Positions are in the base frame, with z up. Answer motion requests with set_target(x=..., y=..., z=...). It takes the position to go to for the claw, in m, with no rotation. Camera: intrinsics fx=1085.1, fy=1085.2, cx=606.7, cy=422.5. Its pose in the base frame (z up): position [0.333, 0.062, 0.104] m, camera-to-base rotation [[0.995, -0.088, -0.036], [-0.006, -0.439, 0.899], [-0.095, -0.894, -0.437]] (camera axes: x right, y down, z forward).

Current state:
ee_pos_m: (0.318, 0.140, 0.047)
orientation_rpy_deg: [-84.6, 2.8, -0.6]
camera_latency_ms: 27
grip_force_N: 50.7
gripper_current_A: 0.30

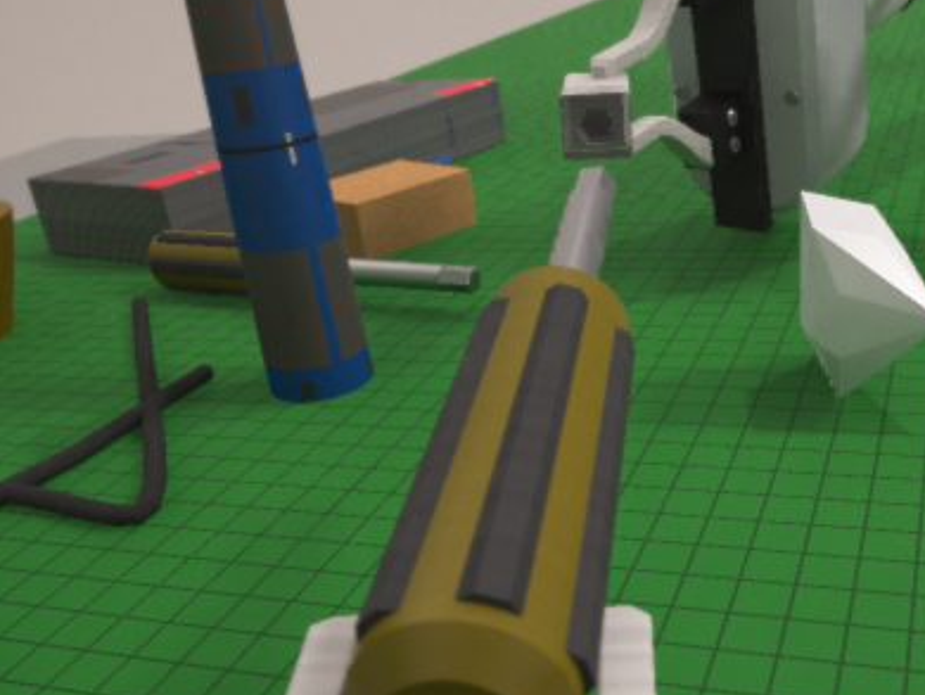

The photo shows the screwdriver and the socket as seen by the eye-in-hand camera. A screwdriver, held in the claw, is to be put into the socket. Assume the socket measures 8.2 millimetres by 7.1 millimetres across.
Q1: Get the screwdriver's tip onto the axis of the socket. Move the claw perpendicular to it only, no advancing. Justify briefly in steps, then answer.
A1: Now at (0.318, 0.140, 0.047)
Move by (0.000, 0.000, -0.001)
x: 0.318 + 0.000 = 0.318
y: 0.140 + 0.000 = 0.140
z: 0.047 - 0.001 = 0.046
Answer: set_target(x=0.318, y=0.140, z=0.046)
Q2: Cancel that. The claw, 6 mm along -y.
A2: set_target(x=0.318, y=0.134, z=0.047)
